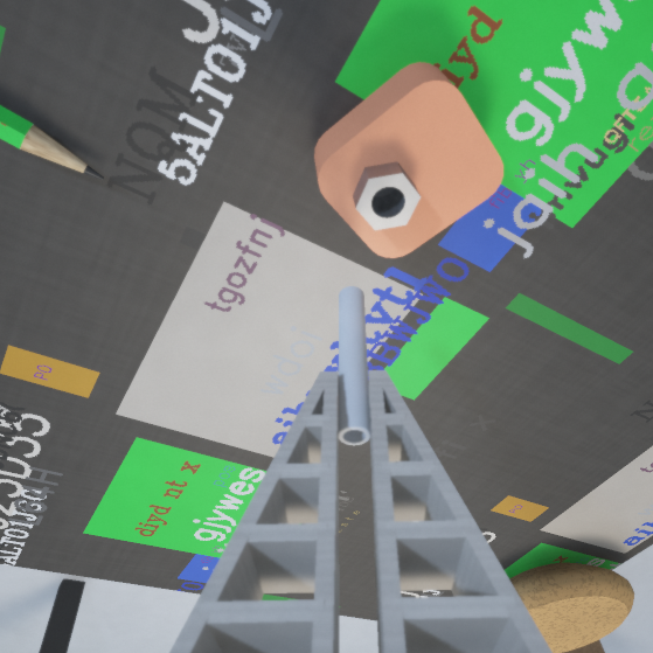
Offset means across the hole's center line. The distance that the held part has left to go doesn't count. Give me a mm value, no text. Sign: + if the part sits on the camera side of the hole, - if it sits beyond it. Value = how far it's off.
-22.7
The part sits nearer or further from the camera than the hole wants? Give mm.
Further, 22.7 mm.
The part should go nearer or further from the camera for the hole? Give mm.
Nearer, 22.7 mm.
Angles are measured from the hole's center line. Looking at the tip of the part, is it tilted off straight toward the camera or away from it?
Toward
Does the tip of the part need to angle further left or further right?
Further left
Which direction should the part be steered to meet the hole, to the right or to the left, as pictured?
It should be steered to the right.
